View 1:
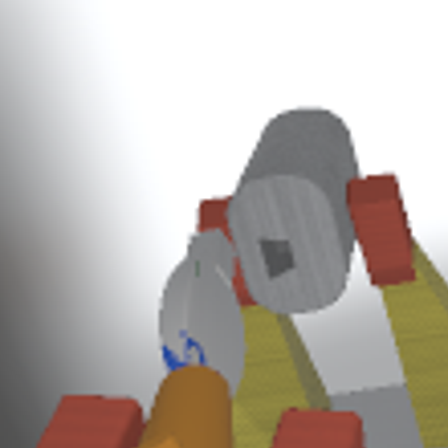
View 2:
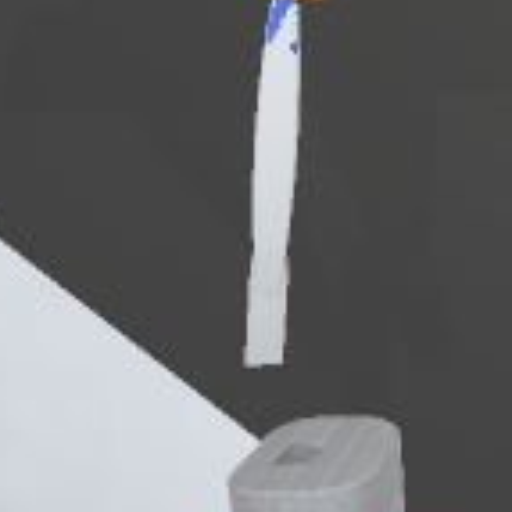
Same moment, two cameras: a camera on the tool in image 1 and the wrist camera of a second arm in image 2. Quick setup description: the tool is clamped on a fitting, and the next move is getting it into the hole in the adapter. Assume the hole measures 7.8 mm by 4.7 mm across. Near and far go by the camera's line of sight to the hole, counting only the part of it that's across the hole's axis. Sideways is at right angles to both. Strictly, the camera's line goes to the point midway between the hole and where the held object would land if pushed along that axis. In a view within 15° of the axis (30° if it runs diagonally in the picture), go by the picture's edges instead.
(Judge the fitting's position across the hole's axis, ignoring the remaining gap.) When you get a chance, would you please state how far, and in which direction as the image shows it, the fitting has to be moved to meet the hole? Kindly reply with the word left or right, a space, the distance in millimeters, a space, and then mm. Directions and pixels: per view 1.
right 9.7 mm

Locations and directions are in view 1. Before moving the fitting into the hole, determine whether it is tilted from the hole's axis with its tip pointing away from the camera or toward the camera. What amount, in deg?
away, 4.4 deg

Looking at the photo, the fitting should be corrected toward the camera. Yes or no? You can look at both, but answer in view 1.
No

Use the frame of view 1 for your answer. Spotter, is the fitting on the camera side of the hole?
Yes

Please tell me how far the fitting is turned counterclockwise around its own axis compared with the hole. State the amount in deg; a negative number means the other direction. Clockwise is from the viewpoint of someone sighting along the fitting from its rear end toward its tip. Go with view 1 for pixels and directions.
16.9

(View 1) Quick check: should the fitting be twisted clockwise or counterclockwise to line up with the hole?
clockwise

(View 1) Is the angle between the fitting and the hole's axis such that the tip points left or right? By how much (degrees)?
left, 7.0 deg

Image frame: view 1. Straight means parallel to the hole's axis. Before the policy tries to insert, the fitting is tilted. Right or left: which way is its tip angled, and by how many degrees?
Left, 7.0 degrees
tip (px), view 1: (215, 245)
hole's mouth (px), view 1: (277, 257)
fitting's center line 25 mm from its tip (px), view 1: (205, 320)
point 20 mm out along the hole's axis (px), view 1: (257, 316)
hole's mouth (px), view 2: (299, 453)
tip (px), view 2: (264, 357)
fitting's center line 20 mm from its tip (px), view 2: (273, 202)
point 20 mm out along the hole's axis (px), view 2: (285, 293)
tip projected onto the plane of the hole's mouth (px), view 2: (271, 429)
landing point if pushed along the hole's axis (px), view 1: (227, 219)

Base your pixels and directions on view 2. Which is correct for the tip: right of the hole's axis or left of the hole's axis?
left

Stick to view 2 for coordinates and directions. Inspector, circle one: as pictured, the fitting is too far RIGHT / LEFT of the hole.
Left

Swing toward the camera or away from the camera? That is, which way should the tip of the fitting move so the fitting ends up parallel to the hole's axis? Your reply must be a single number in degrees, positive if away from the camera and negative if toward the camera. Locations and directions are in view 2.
-3.1
